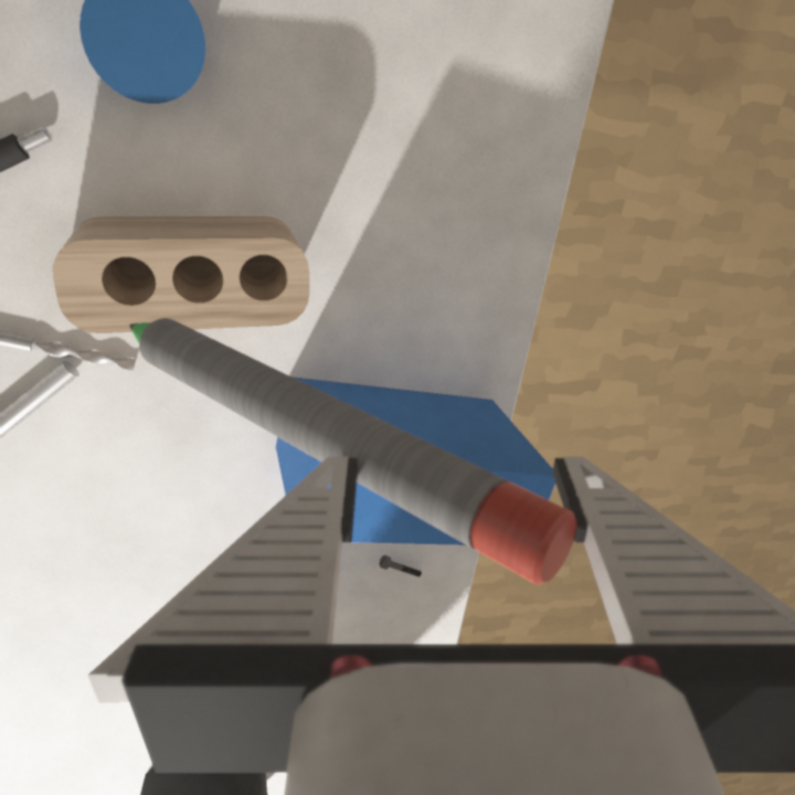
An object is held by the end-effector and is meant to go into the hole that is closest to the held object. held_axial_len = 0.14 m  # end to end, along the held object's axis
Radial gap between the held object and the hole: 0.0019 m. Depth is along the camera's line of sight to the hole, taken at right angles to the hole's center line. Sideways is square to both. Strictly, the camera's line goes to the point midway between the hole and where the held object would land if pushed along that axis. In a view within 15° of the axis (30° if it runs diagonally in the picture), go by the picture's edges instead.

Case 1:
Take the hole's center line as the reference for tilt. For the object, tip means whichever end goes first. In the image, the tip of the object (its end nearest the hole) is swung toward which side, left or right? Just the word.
left
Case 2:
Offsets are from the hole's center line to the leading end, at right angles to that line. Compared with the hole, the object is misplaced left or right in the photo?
Right
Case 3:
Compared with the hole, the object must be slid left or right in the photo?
Left
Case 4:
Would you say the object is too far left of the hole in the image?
No
